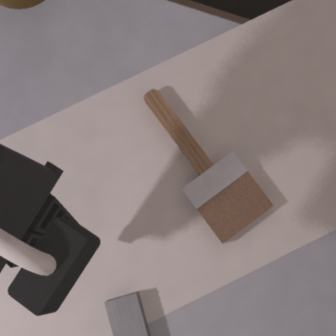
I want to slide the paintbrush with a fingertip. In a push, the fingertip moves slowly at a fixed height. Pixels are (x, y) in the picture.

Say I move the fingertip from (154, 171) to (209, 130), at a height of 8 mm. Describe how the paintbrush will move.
It slides, and turns clockwise by about 30° (seen from above).
